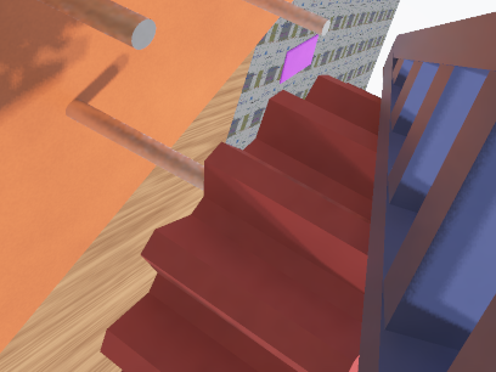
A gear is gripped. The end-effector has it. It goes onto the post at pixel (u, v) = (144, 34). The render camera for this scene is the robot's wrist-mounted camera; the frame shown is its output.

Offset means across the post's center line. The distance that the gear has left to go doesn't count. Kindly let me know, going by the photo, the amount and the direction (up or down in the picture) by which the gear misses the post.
Down, 19.1 mm

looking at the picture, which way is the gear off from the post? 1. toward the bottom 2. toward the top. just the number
1

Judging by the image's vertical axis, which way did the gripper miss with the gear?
Down

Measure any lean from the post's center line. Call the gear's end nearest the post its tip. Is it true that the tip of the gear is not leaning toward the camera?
Yes

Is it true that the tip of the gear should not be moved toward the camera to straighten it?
No

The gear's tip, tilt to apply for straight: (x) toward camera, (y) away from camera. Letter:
x
